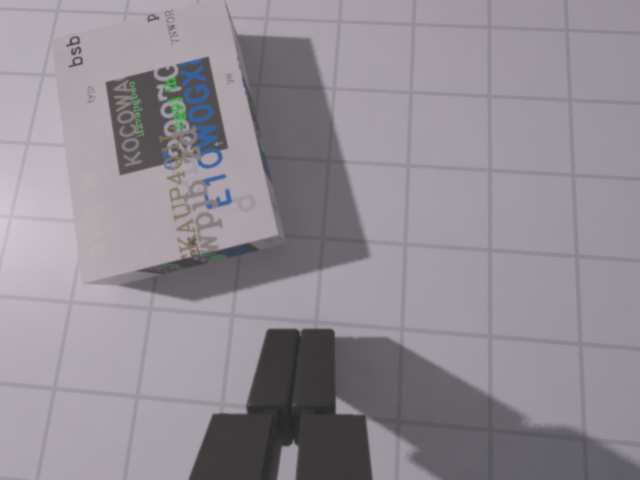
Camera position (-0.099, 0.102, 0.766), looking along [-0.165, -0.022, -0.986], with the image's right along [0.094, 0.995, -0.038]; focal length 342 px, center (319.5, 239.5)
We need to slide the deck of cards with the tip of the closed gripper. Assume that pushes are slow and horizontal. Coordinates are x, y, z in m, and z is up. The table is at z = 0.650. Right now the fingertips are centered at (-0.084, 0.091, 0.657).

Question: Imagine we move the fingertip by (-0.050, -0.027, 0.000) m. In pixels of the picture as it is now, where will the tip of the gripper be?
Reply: (207, 199)

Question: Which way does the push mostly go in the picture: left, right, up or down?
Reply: up

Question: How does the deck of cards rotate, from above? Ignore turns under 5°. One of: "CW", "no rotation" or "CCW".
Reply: no rotation

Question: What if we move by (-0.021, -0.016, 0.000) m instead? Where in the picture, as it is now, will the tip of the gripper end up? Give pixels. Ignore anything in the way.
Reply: (245, 283)

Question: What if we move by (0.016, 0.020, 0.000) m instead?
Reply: (373, 394)
